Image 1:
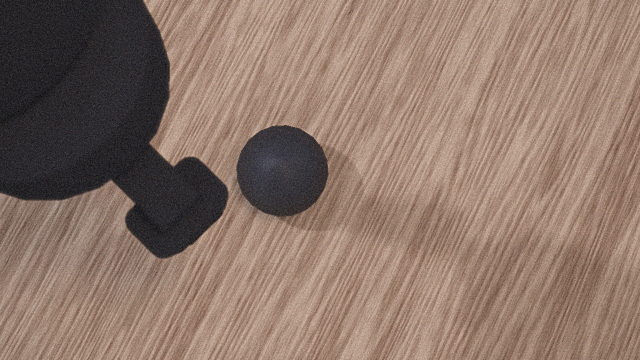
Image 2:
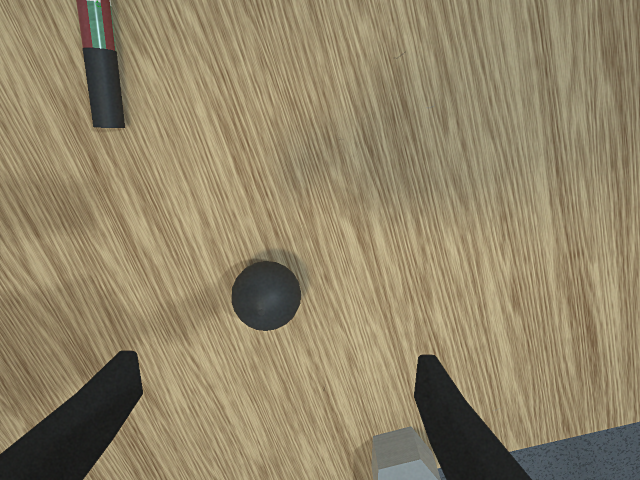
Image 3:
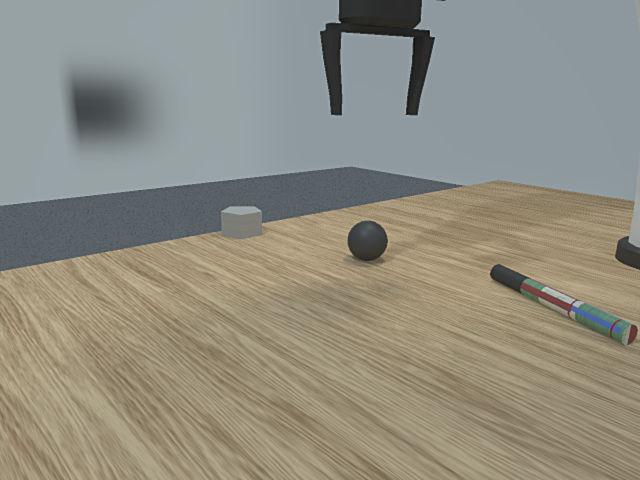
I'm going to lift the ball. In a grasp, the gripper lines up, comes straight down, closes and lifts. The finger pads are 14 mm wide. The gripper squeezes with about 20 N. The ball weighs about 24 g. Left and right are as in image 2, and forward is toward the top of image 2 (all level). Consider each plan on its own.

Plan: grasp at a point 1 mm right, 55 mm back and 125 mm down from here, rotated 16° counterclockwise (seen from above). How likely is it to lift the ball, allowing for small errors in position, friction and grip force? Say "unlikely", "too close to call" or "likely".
unlikely

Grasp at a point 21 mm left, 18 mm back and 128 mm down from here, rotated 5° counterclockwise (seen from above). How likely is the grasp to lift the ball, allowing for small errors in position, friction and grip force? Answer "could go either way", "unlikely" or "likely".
unlikely

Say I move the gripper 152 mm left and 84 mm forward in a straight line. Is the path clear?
Yes.

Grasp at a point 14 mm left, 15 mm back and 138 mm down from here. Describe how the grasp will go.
A finger catches its edge, and pushes it aside.

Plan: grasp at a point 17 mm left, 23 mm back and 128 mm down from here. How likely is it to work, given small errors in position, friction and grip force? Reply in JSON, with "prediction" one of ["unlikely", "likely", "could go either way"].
{"prediction": "unlikely"}

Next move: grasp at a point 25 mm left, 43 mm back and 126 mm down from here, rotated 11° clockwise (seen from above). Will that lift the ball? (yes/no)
yes

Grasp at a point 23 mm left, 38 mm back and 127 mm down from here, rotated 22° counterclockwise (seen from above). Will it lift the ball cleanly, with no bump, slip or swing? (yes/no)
yes

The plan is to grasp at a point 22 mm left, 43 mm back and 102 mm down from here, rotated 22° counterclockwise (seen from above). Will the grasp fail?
Yes

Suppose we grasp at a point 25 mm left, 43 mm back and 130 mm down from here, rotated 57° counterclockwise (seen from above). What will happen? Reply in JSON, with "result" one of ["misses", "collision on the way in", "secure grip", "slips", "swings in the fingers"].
{"result": "secure grip"}

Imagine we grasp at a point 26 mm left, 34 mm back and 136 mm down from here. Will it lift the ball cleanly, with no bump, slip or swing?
Yes.

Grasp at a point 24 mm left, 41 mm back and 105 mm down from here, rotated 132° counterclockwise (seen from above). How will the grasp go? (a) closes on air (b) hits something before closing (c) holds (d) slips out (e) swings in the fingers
a
